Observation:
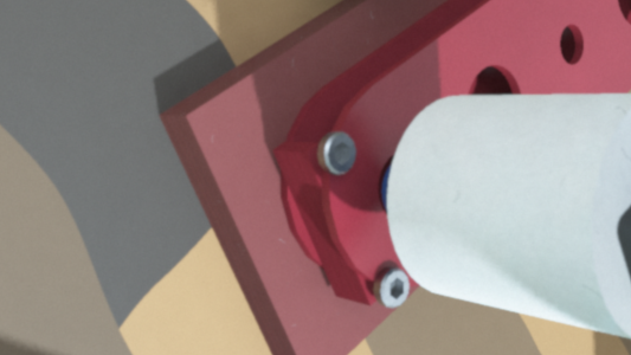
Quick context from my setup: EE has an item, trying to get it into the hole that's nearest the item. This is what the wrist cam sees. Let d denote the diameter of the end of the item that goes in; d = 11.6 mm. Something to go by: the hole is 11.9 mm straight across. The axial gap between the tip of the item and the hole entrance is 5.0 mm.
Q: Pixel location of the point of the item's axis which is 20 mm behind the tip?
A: (508, 200)

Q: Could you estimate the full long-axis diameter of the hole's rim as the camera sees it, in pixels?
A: 69

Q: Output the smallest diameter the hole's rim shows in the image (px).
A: 48

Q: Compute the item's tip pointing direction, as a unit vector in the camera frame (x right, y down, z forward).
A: [-0.59, -0.02, 0.81]

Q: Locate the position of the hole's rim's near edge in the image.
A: (379, 183)

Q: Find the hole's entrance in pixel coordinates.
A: (403, 186)

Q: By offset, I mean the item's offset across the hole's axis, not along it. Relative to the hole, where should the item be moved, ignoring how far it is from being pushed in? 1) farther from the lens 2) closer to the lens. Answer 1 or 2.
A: 1

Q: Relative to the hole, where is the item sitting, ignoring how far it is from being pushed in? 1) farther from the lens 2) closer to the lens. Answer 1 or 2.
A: 2

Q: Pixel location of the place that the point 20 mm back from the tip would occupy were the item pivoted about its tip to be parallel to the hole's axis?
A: (508, 200)

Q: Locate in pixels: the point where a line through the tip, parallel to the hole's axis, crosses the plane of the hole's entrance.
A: (384, 187)

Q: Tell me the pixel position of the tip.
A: (405, 189)
